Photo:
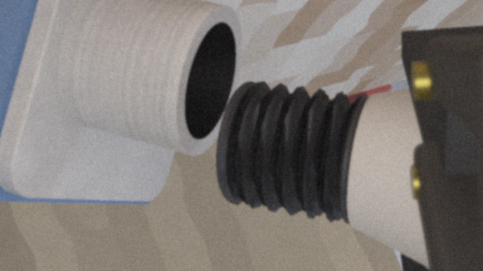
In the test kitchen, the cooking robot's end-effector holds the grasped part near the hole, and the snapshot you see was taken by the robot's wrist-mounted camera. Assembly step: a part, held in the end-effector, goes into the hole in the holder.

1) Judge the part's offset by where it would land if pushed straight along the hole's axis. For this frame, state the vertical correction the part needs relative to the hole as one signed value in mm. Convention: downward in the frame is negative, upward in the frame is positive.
+11 mm

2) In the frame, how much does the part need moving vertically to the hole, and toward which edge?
11 mm, toward the top edge

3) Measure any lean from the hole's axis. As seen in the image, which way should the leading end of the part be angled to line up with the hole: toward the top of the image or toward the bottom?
top

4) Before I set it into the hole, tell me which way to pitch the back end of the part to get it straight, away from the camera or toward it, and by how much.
Away from the camera by 2°

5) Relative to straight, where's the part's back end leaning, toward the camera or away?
It's leaning toward the camera.

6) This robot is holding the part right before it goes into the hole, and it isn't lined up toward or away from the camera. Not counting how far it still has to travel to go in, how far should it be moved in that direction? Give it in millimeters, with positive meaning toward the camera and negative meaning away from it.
-14 mm
